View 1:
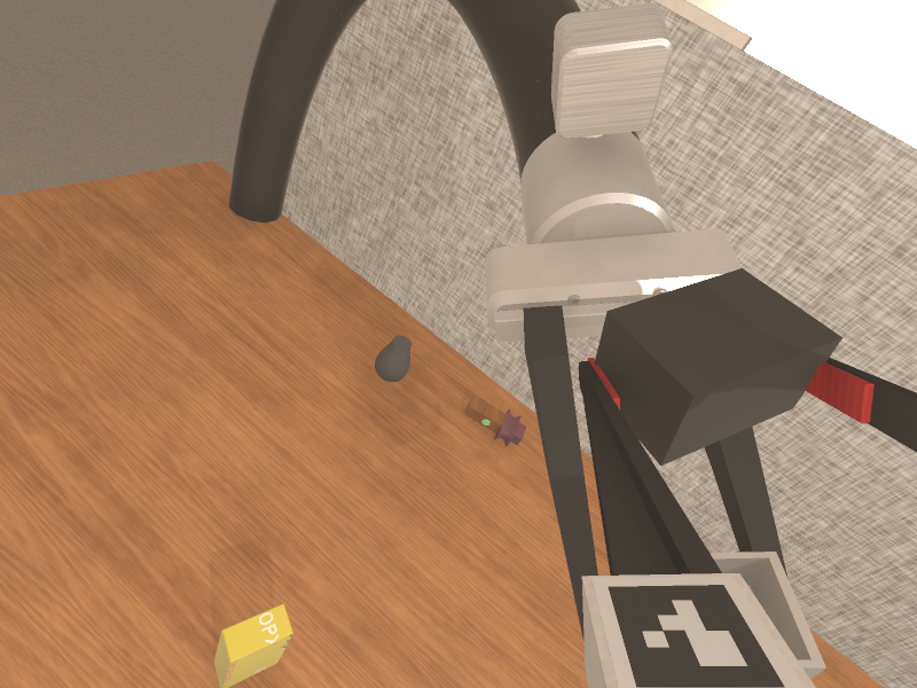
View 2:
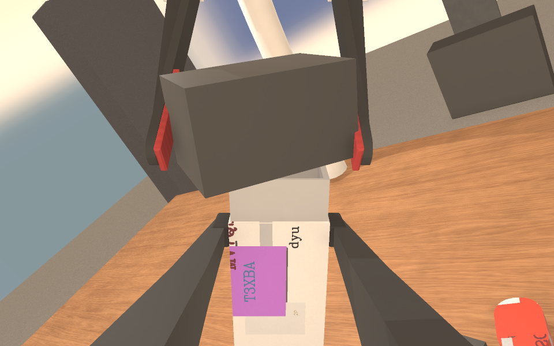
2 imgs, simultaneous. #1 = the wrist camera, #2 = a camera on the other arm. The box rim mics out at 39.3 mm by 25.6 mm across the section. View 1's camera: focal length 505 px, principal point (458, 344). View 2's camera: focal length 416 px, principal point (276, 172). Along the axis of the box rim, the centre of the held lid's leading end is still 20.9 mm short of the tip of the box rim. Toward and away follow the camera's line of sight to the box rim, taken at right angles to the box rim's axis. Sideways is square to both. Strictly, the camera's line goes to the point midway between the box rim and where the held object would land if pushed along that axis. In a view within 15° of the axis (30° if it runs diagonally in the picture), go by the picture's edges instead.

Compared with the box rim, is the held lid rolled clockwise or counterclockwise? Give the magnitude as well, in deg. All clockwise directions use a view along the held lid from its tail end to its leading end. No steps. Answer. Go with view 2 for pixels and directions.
Counterclockwise, 25 deg

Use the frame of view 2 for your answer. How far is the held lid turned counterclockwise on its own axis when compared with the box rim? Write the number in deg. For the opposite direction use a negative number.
25

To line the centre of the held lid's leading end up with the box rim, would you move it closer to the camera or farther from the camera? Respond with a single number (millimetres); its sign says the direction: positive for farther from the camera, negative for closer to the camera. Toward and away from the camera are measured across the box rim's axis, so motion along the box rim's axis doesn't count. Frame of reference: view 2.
48

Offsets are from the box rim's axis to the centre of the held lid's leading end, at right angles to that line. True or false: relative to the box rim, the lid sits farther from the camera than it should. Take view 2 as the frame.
False

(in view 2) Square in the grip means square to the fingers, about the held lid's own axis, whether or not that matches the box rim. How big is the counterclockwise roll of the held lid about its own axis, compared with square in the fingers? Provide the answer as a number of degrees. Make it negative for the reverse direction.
25

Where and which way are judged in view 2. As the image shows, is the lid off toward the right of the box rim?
No

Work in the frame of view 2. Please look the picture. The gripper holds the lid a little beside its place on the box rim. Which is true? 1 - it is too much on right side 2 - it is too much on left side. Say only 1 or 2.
2

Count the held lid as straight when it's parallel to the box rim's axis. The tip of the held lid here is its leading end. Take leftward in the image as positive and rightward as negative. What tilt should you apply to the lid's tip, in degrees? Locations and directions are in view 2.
6°

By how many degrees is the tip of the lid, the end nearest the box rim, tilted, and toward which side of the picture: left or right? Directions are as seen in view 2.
6° to the right

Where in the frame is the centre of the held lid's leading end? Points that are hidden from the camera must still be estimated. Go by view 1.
(688, 395)

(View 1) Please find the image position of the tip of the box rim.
(712, 606)

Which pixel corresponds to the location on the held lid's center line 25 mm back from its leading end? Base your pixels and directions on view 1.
(719, 328)

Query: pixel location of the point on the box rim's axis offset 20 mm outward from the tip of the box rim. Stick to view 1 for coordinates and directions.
(733, 571)

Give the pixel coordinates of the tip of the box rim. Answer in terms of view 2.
(279, 167)

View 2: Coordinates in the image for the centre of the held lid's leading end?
(264, 160)

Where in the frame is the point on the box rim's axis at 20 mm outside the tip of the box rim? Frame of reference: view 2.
(279, 120)

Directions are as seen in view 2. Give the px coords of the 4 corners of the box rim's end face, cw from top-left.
(234, 157), (323, 157), (329, 179), (228, 179)

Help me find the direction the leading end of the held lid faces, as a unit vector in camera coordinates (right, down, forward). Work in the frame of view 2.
[0.10, 0.92, 0.37]

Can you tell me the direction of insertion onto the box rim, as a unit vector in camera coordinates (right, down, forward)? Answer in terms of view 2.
[0.00, 0.93, 0.37]

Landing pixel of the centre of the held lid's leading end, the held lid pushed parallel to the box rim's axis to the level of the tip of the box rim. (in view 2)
(265, 223)

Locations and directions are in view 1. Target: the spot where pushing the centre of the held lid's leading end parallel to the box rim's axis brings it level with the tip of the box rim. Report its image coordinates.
(675, 439)

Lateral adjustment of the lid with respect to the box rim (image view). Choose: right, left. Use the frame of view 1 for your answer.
Right
